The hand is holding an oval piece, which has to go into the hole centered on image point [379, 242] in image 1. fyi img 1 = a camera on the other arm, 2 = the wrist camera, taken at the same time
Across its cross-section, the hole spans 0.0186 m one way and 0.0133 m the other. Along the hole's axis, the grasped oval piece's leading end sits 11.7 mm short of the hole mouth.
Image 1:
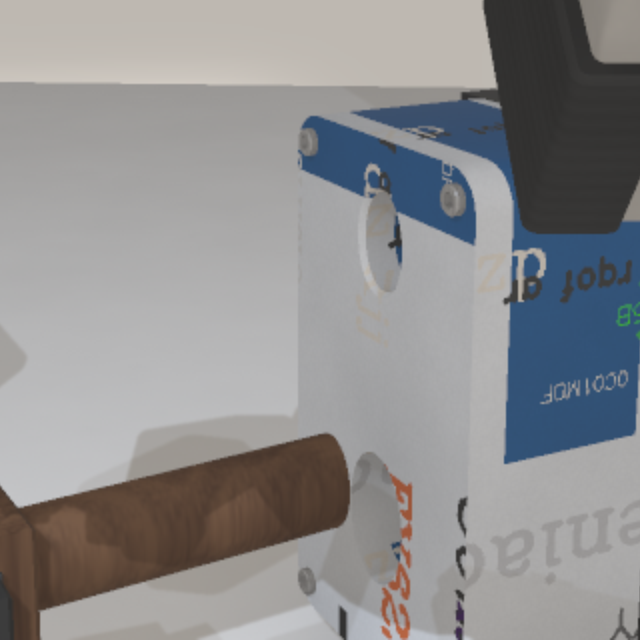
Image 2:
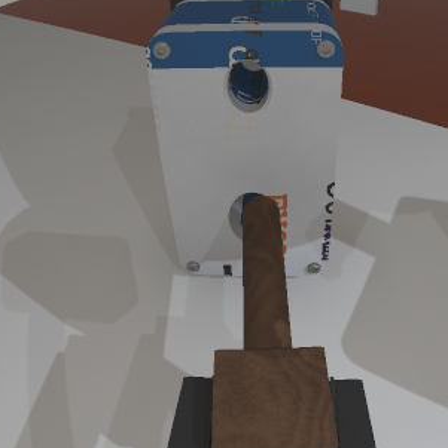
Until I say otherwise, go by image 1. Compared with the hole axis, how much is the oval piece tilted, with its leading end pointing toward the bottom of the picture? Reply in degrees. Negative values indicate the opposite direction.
-2
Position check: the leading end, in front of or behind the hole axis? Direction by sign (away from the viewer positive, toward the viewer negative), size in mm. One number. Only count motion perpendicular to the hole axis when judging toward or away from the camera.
+13.9
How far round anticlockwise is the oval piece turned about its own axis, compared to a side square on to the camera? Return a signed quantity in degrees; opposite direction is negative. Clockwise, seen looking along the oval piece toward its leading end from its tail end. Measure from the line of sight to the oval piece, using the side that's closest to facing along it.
-32
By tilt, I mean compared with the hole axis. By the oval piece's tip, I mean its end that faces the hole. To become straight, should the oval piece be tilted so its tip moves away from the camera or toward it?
It should be tilted so its tip moves toward the camera.
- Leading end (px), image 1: (330, 480)
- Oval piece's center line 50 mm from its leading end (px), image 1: (74, 547)
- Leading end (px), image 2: (261, 216)
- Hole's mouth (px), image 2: (247, 88)
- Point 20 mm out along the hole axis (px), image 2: (243, 120)
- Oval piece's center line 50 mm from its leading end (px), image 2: (267, 338)
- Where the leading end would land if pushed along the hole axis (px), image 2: (262, 194)
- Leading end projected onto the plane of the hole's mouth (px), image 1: (386, 468)
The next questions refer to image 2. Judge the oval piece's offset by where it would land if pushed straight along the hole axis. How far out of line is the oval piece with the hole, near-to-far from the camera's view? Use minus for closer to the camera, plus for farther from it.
+41.6 mm
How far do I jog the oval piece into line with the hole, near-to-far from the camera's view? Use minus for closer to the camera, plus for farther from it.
-41.6 mm
